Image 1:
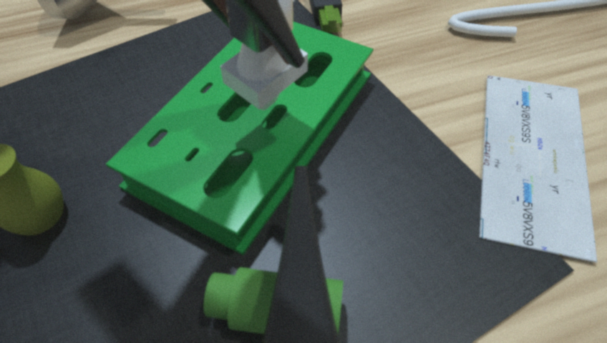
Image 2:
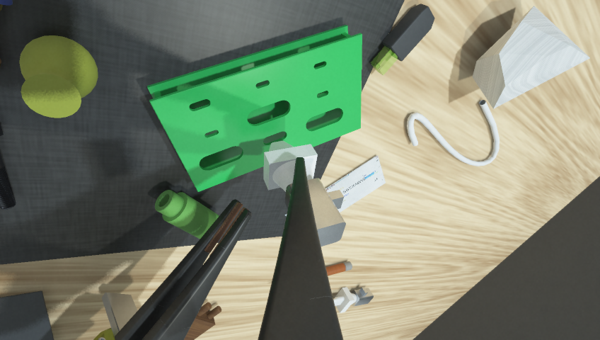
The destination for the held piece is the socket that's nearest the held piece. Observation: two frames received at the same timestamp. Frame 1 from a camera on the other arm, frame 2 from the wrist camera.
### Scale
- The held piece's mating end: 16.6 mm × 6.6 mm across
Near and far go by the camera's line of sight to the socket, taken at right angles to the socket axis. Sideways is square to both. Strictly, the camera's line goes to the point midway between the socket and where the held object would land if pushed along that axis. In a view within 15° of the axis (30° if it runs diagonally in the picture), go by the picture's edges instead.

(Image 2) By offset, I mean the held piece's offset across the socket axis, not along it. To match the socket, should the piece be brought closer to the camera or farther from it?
Farther

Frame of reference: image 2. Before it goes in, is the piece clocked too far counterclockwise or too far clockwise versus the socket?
clockwise

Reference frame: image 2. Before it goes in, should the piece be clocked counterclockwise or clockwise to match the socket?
counterclockwise

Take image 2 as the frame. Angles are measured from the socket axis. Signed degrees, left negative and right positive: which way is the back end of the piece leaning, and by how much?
-4°

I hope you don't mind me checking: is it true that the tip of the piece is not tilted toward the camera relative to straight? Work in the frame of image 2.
No

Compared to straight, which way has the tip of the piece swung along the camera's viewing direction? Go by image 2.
Toward the camera

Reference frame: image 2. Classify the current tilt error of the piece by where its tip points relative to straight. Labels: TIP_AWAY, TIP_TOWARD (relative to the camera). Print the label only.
TIP_TOWARD
